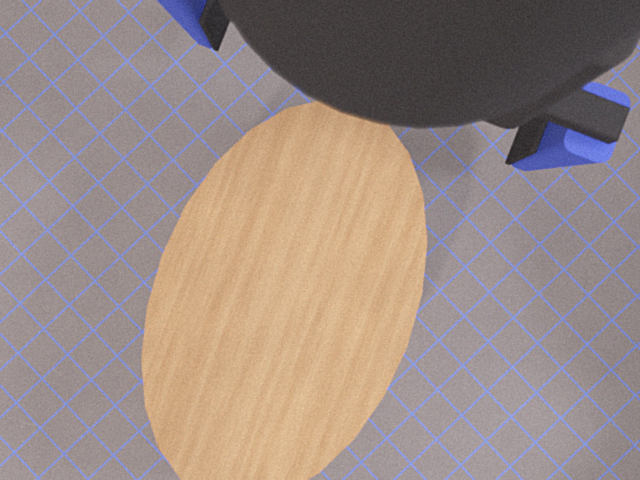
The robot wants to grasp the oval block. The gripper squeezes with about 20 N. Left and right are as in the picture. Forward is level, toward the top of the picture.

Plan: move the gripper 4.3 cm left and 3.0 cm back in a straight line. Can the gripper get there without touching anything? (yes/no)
no
